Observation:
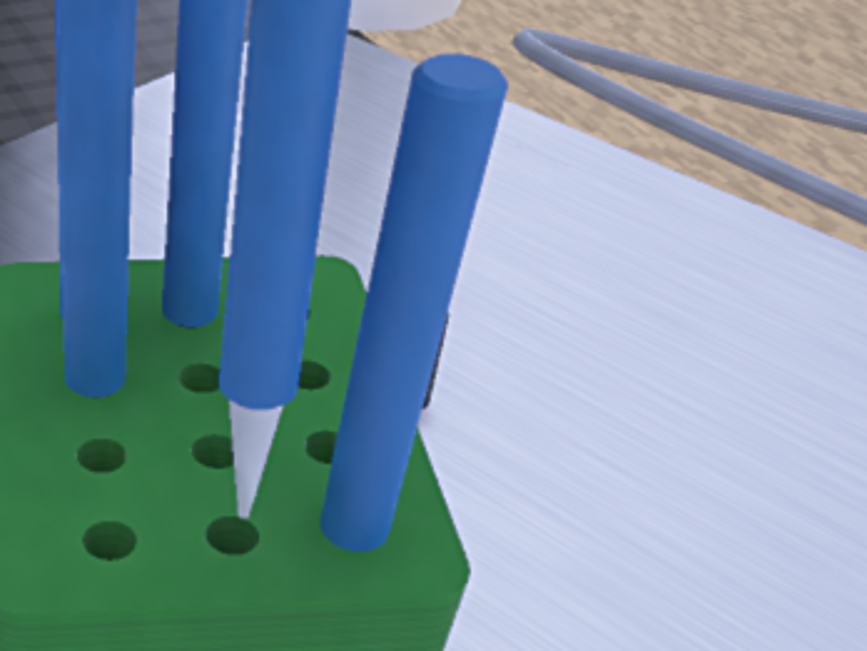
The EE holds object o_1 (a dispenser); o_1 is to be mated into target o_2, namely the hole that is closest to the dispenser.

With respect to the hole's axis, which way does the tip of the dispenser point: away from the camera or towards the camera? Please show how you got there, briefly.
If it were straight, the dispenser would be seen about 44° from end-on
It's seen about 47° from end-on
Its tail end leans 47 - 44 = 3° away from the camera, so its tip points towards the camera
Answer: Towards
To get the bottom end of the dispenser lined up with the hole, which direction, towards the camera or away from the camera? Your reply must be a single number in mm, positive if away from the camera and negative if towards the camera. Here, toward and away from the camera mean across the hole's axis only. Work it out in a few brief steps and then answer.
Tip at (243, 514), hole at (232, 535)
Gap along the axis ≈ 6.0 mm
Pushed straight in, it lands at (240, 539)
Its miss has a component of 3.3 px towards the camera
Scale that way ≈ 4.44 px/mm
Offset = 3.3 / 4.44 = 0.7 mm
Answer: 0.7
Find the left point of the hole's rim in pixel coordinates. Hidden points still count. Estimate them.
(205, 531)
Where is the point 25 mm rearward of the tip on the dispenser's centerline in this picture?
(257, 390)
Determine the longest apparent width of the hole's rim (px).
54
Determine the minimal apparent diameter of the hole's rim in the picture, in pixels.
39
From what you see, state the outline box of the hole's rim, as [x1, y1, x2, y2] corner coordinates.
[205, 515, 259, 555]
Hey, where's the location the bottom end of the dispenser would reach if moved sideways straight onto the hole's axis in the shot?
(235, 509)
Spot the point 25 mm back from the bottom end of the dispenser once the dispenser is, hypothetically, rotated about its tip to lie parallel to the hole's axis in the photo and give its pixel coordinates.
(260, 394)
